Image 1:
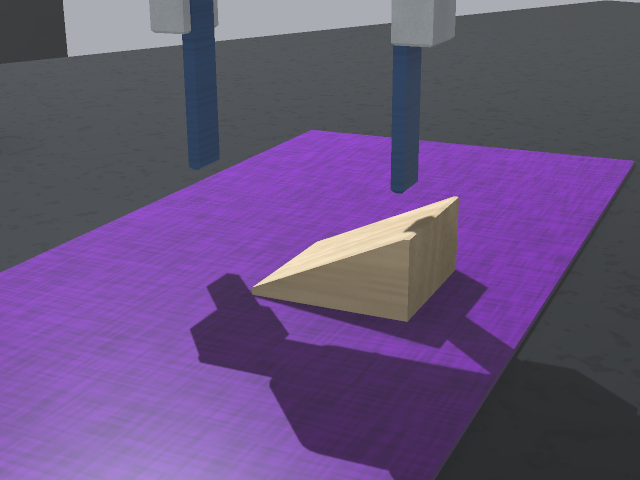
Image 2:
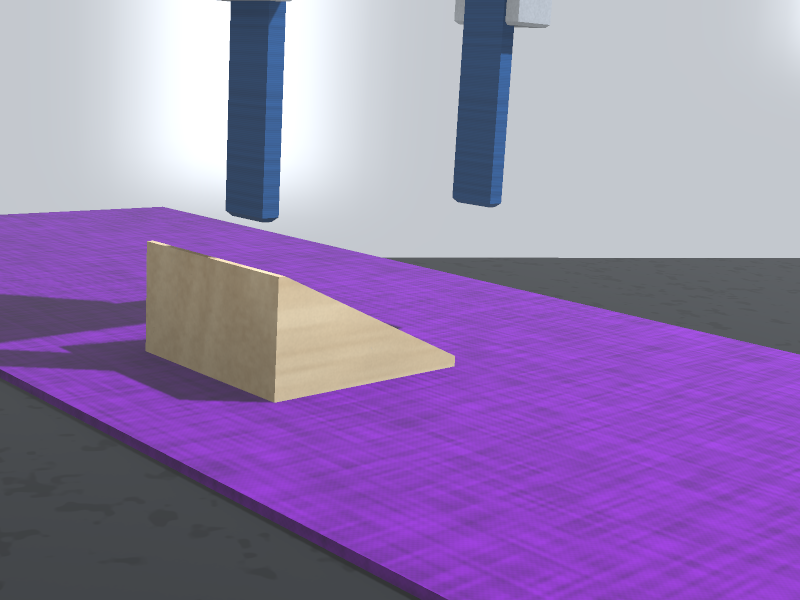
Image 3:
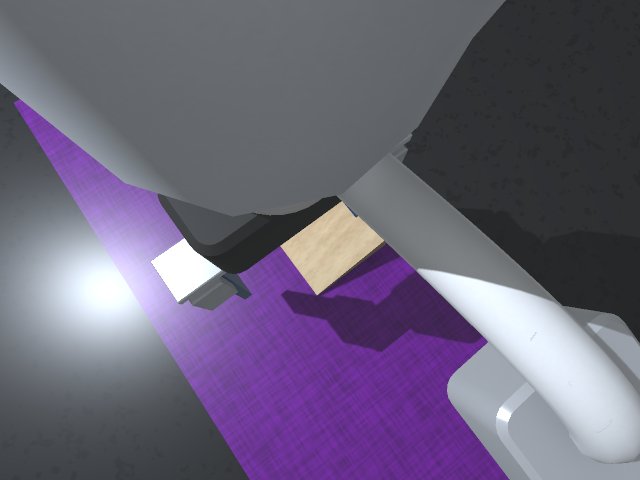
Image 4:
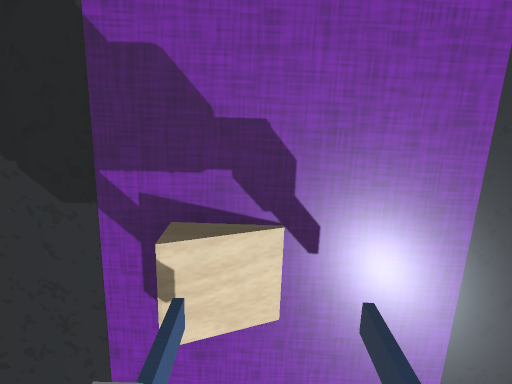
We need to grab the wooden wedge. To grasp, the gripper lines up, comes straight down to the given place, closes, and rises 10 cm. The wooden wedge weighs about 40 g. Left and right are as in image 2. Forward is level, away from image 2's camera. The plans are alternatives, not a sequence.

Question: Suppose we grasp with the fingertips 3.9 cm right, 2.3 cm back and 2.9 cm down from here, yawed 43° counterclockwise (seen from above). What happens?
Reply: The fingers miss it, and close on air.

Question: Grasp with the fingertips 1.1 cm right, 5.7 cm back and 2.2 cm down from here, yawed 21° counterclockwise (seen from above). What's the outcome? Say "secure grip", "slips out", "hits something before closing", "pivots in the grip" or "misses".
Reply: misses
